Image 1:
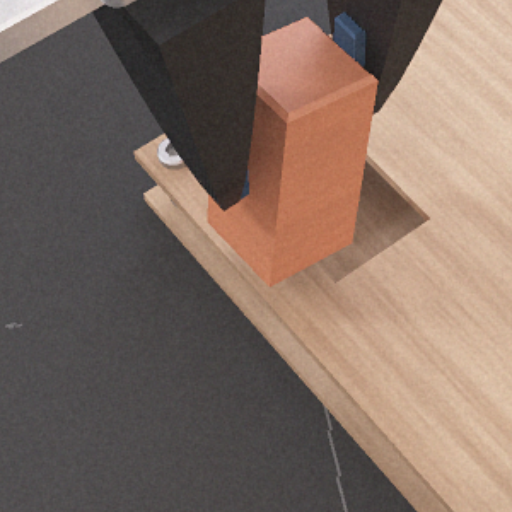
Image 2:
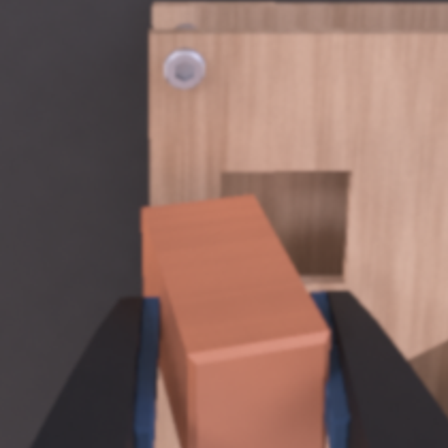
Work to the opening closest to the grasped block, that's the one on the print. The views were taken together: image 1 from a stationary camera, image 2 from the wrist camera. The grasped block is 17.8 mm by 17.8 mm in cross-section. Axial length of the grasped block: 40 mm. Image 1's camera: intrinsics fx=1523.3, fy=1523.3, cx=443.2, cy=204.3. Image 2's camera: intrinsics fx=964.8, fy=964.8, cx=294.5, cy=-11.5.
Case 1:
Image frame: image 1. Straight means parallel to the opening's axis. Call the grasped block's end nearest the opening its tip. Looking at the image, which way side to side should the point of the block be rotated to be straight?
Right
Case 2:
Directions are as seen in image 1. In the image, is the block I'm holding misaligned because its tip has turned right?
No
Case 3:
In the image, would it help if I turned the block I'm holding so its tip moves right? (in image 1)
Yes
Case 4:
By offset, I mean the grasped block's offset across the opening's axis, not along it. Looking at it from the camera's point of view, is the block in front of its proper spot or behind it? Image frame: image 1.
front
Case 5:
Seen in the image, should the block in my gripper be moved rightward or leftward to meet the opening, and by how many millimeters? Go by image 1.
Rightward, 12.0 mm
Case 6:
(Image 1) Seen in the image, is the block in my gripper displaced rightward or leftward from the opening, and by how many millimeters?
Leftward, 12.0 mm
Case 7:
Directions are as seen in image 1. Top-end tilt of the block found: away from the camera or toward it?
The top end is tilted 8.5° away from the camera.
